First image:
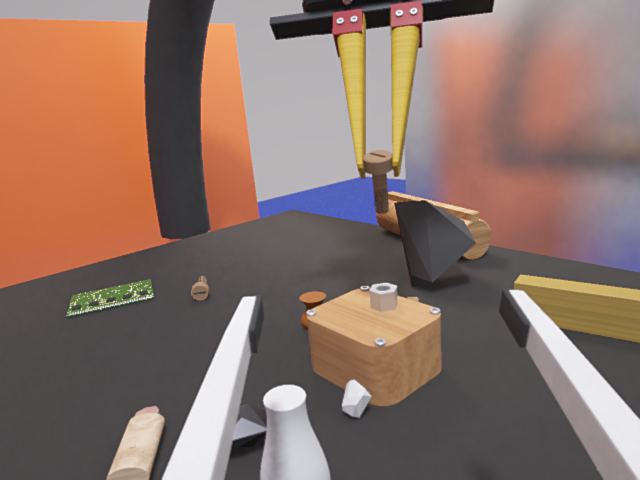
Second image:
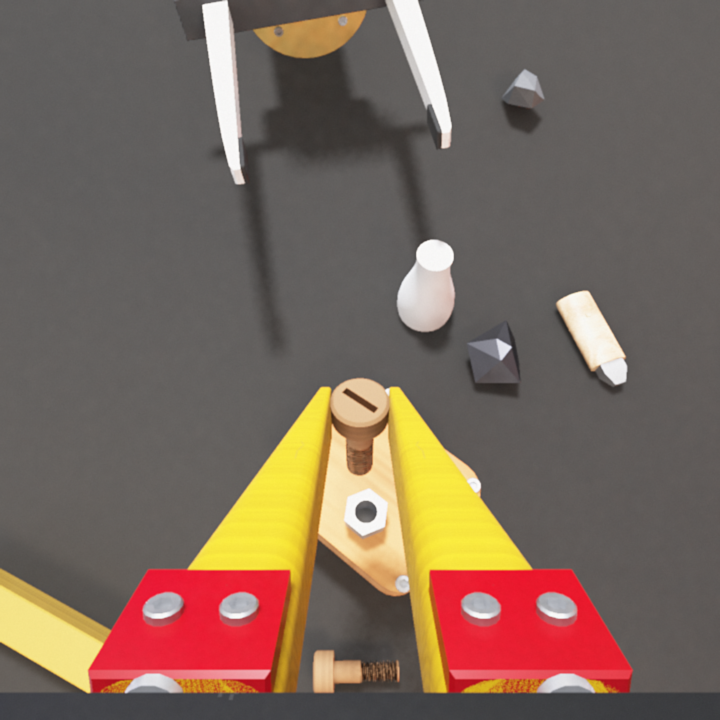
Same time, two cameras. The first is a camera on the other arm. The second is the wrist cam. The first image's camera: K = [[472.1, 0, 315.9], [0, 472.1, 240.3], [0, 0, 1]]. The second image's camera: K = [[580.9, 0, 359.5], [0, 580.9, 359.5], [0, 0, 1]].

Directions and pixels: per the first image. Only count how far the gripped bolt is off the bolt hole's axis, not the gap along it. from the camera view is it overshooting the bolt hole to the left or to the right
to the right
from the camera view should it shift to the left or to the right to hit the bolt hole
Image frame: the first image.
to the left
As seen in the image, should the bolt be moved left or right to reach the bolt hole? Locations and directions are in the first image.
Left
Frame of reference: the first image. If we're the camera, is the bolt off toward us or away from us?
toward us
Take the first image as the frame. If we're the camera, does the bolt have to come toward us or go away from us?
away from us
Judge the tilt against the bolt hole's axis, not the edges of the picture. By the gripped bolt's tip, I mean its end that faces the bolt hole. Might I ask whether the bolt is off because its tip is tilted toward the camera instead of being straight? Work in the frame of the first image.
No
